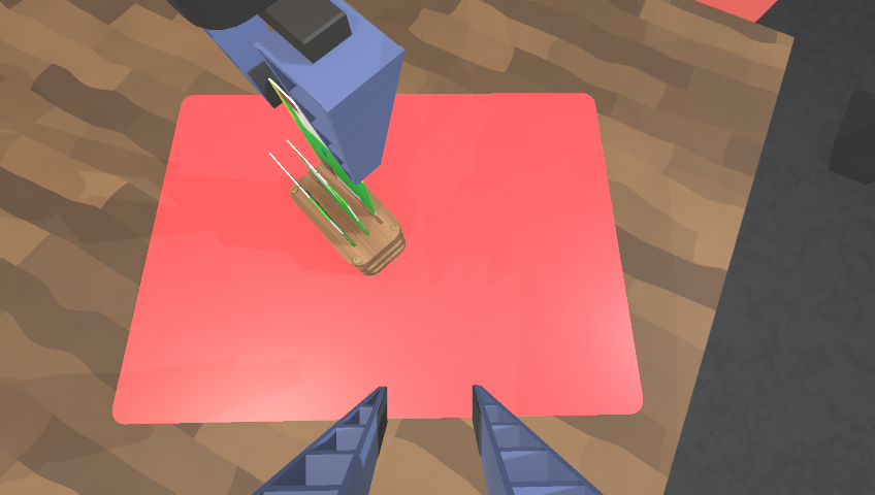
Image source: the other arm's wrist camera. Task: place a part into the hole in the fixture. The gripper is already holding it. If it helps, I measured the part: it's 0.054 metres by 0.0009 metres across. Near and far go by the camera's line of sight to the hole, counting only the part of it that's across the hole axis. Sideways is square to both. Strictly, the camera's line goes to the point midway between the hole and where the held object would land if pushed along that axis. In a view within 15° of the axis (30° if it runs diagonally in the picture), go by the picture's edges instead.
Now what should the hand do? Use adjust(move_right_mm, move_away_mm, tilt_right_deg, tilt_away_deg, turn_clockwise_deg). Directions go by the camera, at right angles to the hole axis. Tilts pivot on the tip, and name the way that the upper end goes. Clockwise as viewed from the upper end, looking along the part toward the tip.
adjust(1.7, -4.9, -1, 6, 3)
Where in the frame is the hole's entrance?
x=356, y=196
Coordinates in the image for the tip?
x=349, y=189
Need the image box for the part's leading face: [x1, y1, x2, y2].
[323, 163, 375, 215]
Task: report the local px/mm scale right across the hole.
1.4
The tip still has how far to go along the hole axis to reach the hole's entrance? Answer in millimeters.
5 mm
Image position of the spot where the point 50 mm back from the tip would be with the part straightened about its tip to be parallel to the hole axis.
x=325, y=150
